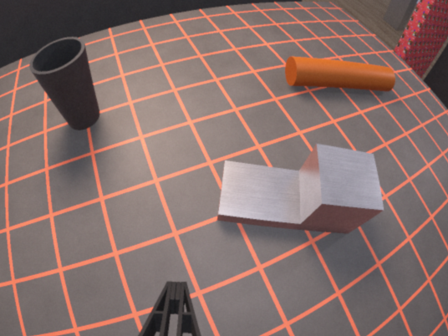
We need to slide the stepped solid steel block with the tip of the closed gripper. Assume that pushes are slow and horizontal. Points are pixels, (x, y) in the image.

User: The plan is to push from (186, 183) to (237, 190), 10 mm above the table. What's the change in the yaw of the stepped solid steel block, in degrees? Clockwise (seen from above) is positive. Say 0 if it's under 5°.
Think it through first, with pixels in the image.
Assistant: In the image, it goes mostly right.
The center of mass is at (316, 193). Projected to the push's height, it's at (310, 200).
The push's line passes through the center of mass.
Pushing right, through the center of mass, slides it with almost no turn.
Answer: 0
